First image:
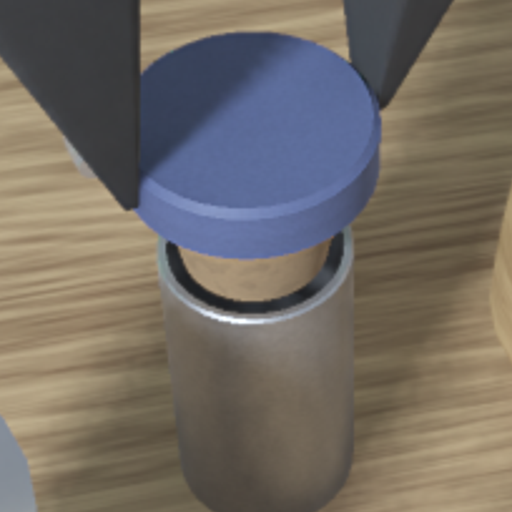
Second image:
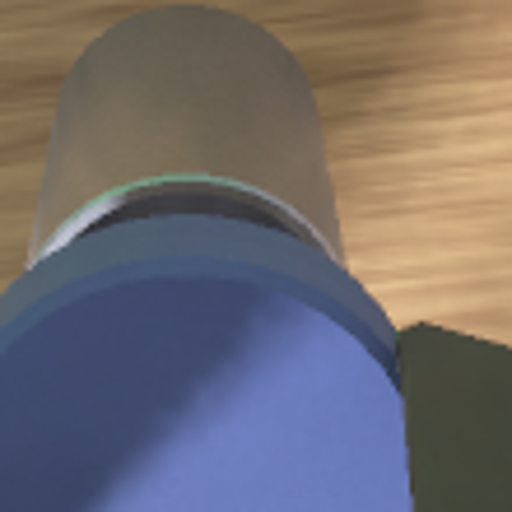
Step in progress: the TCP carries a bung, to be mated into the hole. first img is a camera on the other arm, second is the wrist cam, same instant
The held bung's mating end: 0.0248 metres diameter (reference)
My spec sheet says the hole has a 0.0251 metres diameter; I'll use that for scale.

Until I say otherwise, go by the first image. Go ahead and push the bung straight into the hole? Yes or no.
Yes. It's lined up and straight, so slide it straight in.
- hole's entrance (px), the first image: (255,244)
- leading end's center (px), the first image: (254,244)
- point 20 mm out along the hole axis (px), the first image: (249,144)
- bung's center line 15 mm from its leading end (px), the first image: (250,170)
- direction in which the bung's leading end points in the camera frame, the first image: [0.01, 0.66, 0.75]
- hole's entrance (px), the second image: (186,335)
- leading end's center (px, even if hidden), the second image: (186,337)
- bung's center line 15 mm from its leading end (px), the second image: (186,422)
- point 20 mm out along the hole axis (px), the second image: (186,453)
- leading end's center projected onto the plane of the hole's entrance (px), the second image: (186,336)
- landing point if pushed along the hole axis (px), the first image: (255,245)
